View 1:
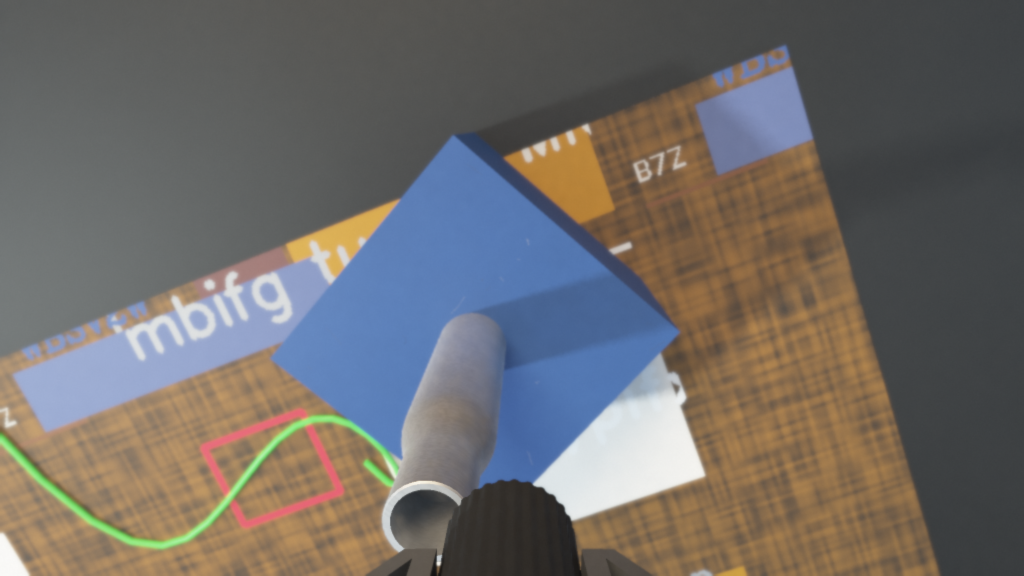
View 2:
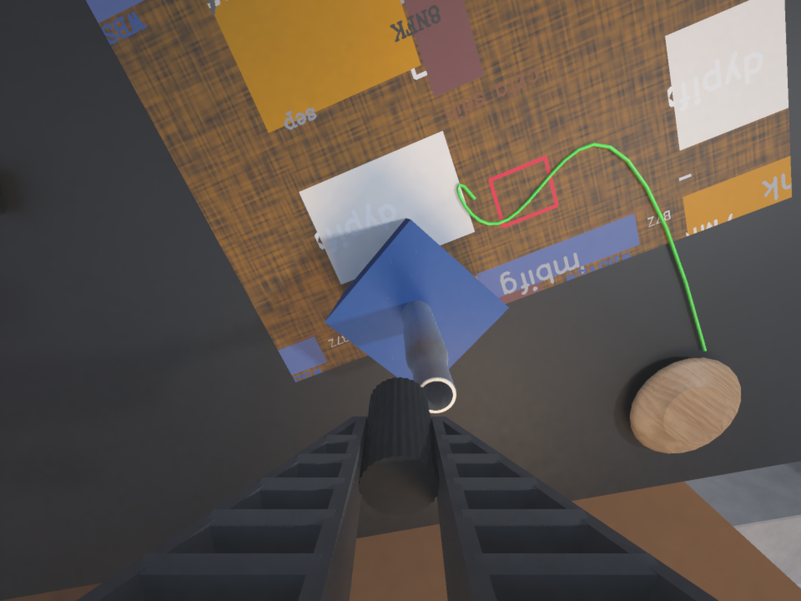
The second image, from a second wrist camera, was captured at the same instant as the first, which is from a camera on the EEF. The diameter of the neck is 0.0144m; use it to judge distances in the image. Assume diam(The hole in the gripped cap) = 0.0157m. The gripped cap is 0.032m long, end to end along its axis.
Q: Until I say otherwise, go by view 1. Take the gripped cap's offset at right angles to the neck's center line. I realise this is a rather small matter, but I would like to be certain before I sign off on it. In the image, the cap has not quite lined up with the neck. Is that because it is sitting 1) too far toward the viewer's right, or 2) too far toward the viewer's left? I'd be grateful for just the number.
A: 1
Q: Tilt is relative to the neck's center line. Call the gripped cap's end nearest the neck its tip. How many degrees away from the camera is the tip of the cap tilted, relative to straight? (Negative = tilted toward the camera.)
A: 4°
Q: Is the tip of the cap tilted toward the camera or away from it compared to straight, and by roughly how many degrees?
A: Away from the camera, 4°
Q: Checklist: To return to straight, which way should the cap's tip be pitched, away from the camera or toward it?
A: The tip should be pitched 4° toward the camera.
